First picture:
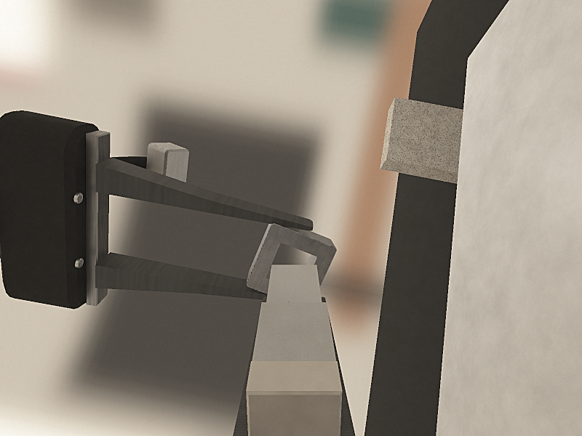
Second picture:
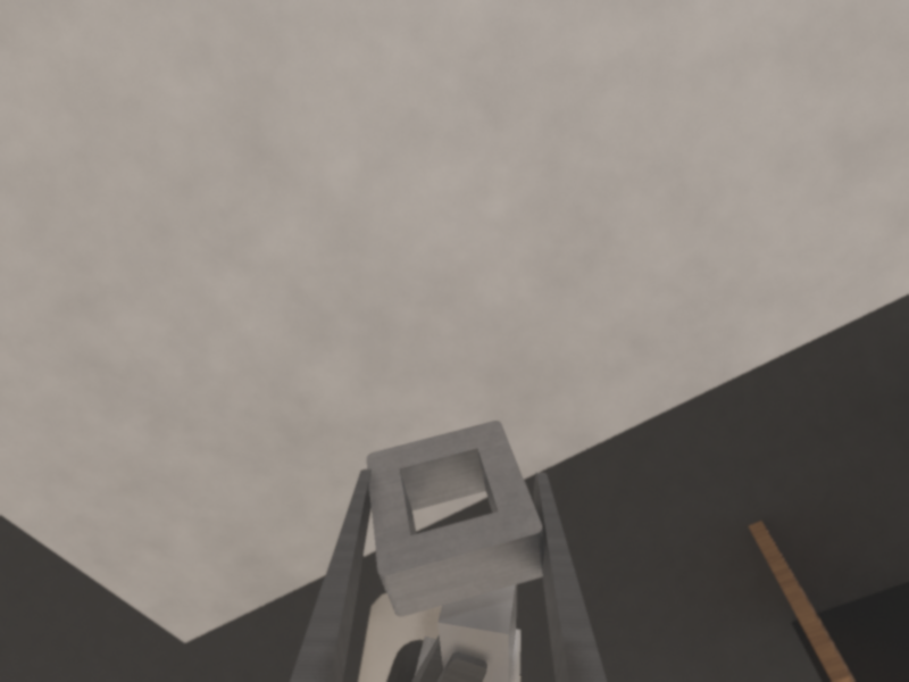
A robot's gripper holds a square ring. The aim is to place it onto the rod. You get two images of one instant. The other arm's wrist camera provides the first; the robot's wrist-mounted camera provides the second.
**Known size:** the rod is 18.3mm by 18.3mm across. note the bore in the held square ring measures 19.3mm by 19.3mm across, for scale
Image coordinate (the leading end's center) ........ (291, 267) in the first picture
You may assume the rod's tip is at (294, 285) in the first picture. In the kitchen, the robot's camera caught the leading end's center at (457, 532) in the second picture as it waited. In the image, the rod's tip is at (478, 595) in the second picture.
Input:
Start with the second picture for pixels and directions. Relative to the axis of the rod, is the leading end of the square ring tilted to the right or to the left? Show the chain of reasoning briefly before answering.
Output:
Leading end at (457, 532)
10 mm back along its center line: (450, 506)
If it were straight, that would be at (455, 504)
The difference has a component of 4.5 px to the left
At about 4.32 px/mm, that's 4.5 / 4.32 = 1.0 mm
Its tail end leans asin(1.0 / 10) = 6° that way, so its leading end points to the right
So: right
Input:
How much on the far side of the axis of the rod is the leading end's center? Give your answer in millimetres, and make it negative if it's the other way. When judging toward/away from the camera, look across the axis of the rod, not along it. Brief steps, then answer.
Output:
The second picture: leading end at (457, 532), rod at (478, 595)
The first picture: leading end at (291, 267), rod at (294, 285)
Let g be the gap along the axis, d the offset away from the second picture's camera, and s the offset to the right in the second picture
s ≈ -4.6 mm
In the second picture it looks 14.1 mm out along the axis: 0.53 g + 0.85 d + 0.02 s = 14.1
In the first picture it looks -1.3 mm across the axis (right is positive): 0.97 d + 0.23 s = -1.3
Solving: g = 27.2 mm, d = -0.2 mm
So: -0.2
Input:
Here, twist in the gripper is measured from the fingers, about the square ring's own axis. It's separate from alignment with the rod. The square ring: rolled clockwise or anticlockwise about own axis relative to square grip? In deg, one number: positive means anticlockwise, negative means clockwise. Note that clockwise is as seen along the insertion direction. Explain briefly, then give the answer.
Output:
Across its leading end, its midline runs from (387, 551) to (525, 513)
Square in the fingers, that would run from (387, 538) to (528, 526)
So it's rolled about 12° anticlockwise
So: 12
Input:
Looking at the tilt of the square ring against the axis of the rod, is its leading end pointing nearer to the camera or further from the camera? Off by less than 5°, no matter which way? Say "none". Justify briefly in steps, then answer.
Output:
If it were straight, the square ring would be seen about 38° from end-on
It's seen about 36° from end-on
Its tail end leans 38 - 36 = 2° nearer to the camera, so its leading end points further from the camera
So: none
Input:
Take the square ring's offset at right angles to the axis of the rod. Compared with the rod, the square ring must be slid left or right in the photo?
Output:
Right
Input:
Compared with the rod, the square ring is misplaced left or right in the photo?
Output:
Left
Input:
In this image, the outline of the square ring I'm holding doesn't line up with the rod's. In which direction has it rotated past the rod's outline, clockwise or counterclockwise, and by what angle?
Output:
Counterclockwise, 23°.
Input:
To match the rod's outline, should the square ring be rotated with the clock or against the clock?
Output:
with
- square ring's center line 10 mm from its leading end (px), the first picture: (290, 260)
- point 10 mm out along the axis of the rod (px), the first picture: (294, 274)
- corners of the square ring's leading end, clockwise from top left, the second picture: (380, 495), (506, 462), (548, 575), (395, 619)
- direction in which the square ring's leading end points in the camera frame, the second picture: [0.15, 0.80, 0.58]
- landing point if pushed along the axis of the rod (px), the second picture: (461, 597)
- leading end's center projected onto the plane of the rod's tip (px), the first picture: (291, 294)
